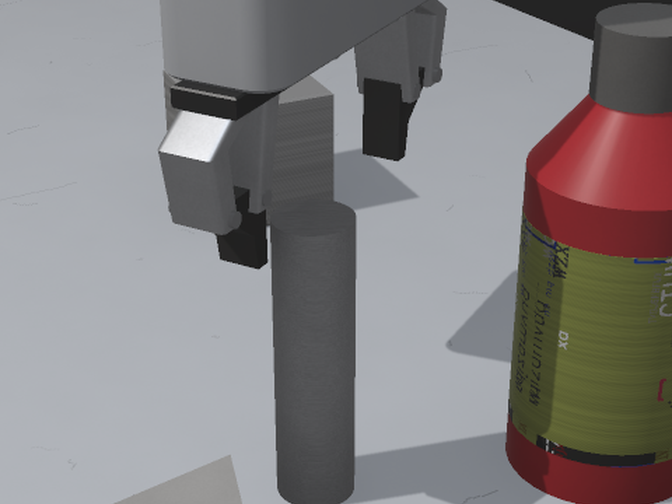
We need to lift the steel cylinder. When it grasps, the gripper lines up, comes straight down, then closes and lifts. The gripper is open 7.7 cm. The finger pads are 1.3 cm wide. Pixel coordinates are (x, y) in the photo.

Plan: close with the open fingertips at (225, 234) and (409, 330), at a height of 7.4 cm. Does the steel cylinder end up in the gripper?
Yes
